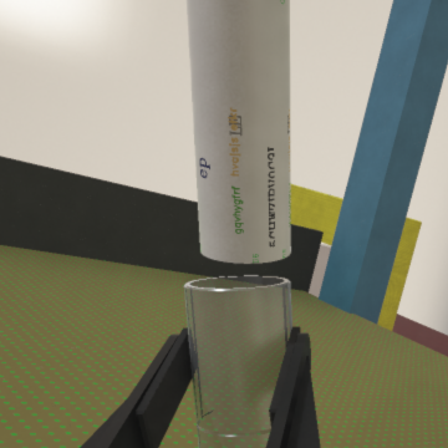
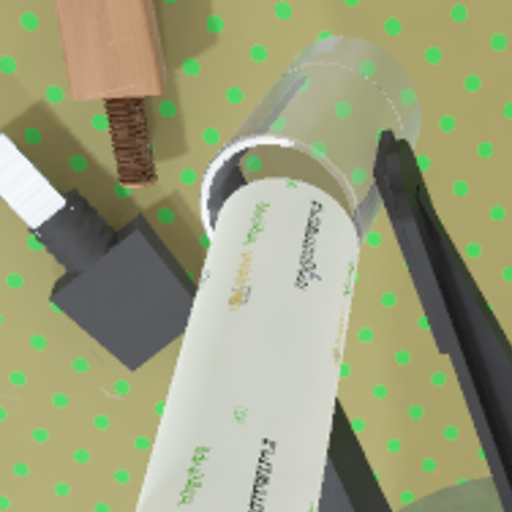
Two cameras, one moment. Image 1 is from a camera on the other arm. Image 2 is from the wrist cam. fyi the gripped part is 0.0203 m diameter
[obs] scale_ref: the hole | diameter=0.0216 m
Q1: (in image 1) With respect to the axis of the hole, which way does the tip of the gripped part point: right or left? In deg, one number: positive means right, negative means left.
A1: -2.0
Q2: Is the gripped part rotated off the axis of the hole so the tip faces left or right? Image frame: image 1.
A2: left
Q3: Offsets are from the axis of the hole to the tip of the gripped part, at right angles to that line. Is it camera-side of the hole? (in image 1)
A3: Yes.
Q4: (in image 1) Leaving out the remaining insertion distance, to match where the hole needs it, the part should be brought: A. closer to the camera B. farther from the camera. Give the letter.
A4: B
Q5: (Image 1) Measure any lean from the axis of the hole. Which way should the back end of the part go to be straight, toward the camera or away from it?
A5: Away from the camera, by 10.8°.
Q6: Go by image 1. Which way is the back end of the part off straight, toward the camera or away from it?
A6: Toward the camera, by 10.8°.
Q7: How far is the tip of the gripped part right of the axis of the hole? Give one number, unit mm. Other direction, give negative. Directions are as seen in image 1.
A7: 2.4
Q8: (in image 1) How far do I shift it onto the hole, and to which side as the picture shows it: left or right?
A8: 2.4 mm to the left
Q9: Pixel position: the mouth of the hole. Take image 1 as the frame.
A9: [237, 282]
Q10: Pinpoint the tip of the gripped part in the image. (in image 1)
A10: [246, 250]
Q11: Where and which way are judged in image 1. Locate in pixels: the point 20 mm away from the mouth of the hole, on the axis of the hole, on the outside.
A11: [231, 194]
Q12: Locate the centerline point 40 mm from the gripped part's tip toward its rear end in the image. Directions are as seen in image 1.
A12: [240, 62]
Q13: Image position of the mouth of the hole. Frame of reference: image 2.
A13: [280, 217]
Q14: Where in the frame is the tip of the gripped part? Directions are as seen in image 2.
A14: [287, 242]
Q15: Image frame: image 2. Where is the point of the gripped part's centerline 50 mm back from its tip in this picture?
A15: [239, 465]
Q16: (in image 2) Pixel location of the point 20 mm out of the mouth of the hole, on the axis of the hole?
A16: [243, 273]
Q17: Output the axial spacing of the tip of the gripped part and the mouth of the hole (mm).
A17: 7.3 mm
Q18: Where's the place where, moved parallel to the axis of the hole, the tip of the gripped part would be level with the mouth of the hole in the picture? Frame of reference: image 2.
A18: [300, 223]
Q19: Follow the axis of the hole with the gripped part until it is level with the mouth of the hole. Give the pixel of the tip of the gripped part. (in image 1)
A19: [248, 282]
